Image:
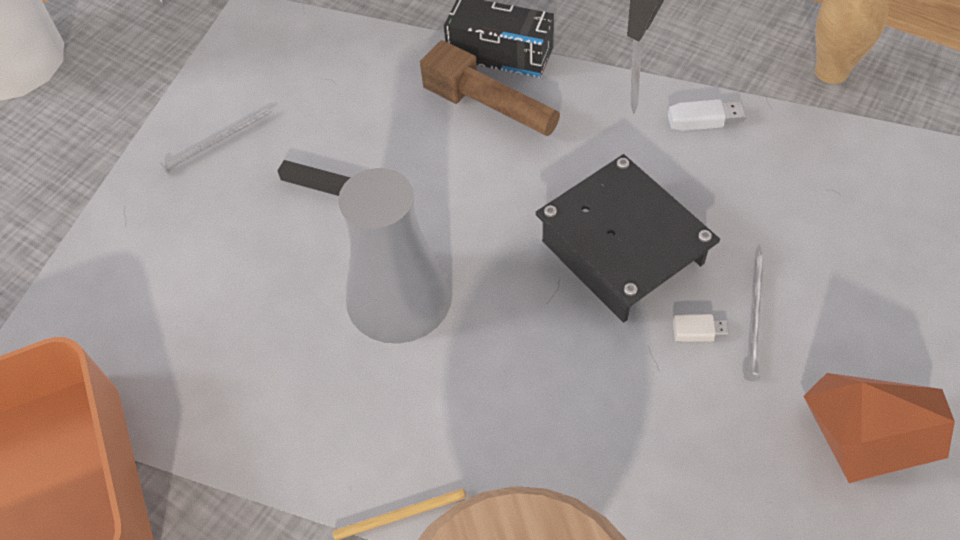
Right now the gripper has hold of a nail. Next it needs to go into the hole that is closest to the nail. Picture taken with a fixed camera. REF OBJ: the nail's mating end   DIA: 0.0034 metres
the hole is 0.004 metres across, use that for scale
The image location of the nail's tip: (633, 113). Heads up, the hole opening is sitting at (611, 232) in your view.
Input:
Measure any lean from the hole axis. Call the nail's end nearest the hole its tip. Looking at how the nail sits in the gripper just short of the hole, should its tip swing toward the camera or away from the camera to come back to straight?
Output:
Its tip should swing 6° away from the camera.
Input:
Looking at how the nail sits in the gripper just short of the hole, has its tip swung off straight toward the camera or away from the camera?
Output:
Its tip has swung 6° toward the camera.
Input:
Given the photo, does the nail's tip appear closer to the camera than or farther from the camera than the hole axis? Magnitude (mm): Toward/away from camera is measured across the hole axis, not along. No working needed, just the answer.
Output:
3 mm farther
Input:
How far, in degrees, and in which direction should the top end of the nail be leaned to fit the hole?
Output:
4° to the right
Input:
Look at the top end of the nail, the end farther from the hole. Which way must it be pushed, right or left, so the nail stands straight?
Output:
Right
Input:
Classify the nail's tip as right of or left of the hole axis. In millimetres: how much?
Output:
3 mm right
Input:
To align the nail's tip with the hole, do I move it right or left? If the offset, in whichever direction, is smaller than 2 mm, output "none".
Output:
Left
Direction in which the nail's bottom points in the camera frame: [0.09, 0.64, 0.77]
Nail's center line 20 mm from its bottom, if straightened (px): (638, 80)
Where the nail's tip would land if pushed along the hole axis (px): (618, 227)
